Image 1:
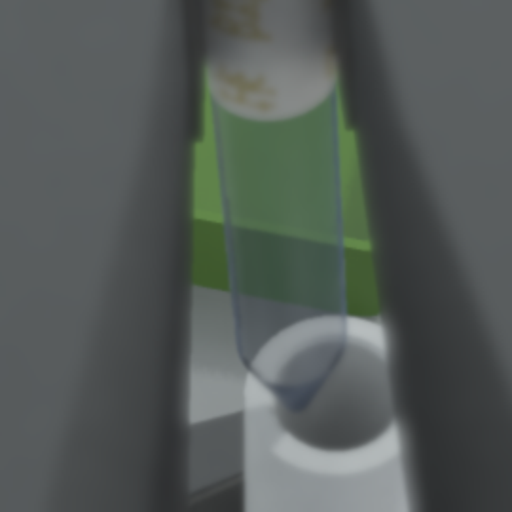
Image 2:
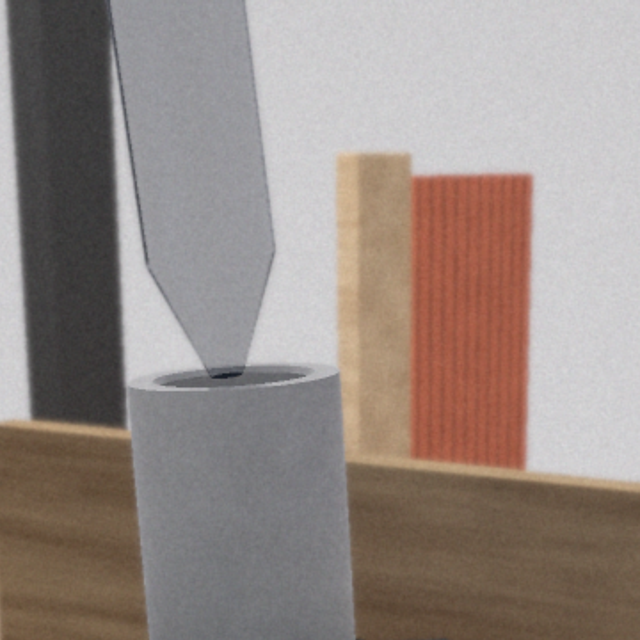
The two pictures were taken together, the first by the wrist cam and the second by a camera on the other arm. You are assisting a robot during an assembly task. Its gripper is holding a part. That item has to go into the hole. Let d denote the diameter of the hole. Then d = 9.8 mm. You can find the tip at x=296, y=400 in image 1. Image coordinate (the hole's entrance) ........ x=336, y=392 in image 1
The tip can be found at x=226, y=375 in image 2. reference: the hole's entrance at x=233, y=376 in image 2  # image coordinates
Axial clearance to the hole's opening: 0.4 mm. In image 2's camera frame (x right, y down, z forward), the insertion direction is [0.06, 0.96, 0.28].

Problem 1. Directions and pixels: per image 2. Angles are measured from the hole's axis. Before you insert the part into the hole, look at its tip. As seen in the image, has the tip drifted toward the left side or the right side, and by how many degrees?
The right side, 3 degrees

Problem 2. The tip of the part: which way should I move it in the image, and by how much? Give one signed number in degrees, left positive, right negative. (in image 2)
3°

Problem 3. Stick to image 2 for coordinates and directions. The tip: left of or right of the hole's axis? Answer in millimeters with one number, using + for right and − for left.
0

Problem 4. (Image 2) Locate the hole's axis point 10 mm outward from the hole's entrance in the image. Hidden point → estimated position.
x=222, y=217

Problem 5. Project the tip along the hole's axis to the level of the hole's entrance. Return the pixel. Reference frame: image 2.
x=227, y=382

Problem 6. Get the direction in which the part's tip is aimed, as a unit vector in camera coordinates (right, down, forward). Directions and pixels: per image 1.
[0.00, 0.81, 0.59]

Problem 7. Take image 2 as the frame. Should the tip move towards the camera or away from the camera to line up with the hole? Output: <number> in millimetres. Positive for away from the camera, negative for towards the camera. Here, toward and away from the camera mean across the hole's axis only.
3

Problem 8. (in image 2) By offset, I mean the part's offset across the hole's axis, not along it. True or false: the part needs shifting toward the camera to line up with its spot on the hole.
False

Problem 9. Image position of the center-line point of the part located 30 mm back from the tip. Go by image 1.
x=275, y=117

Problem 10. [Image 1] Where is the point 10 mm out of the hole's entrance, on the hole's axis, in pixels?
x=340, y=310

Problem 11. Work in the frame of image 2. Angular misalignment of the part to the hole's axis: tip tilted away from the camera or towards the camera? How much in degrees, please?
Away, 2°

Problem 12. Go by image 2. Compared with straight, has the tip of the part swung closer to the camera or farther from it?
farther

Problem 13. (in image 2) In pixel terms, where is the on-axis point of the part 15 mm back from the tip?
x=193, y=129

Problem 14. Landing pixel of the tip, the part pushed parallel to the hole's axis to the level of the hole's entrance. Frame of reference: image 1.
x=296, y=404

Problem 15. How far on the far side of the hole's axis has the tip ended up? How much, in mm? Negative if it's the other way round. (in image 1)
-1

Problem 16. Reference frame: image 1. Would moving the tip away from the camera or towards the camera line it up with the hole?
Away

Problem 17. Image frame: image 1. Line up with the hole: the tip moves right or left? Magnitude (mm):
Right, 3 mm

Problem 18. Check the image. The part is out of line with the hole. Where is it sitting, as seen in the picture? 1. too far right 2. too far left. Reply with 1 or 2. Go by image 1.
2
